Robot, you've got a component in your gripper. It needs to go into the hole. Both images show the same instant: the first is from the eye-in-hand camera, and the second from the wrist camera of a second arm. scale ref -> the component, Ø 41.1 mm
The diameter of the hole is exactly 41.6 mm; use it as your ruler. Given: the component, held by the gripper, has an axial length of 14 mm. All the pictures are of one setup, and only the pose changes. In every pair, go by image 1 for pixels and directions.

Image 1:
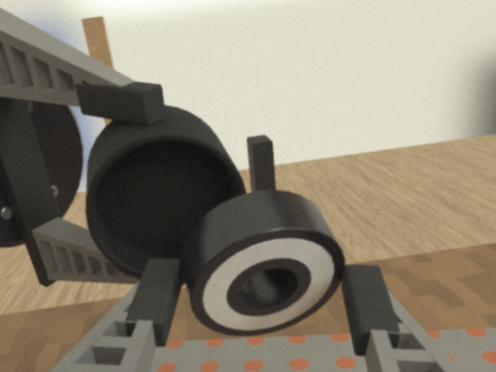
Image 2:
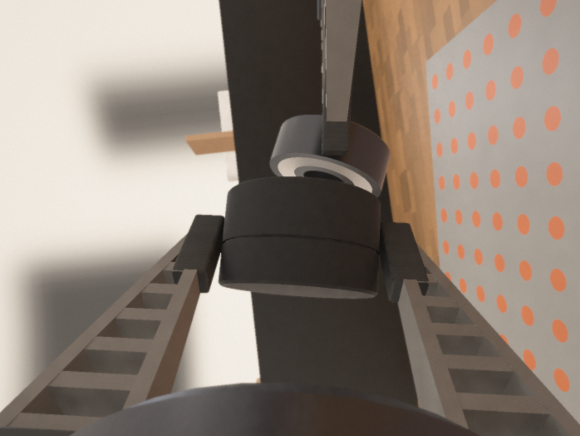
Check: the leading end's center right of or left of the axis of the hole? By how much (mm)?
right, 18.5 mm
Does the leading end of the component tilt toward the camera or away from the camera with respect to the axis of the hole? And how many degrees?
toward, 12°
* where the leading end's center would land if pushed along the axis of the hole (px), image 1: [241, 225]

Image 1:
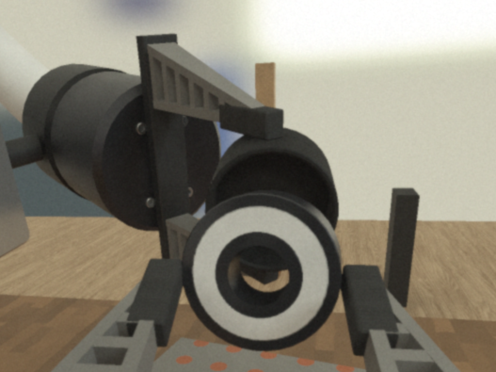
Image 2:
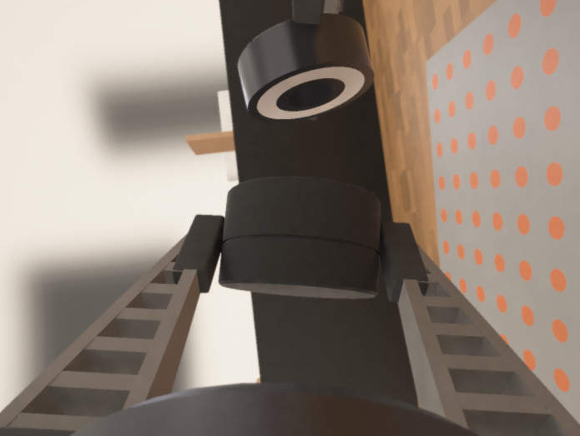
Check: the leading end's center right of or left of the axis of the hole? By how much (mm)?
left, 0.2 mm
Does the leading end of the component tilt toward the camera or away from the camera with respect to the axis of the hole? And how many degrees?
away, 17°
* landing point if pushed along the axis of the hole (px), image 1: [270, 214]

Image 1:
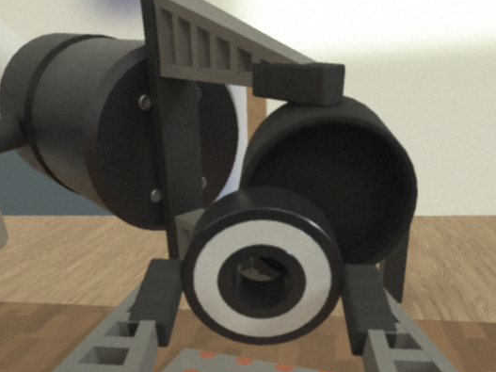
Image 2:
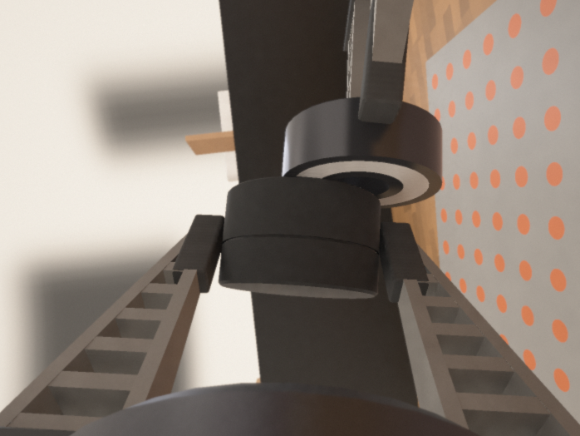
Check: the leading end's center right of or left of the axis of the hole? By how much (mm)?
left, 17.8 mm
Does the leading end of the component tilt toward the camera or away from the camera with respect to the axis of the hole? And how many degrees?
0°
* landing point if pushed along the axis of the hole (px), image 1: [261, 256]
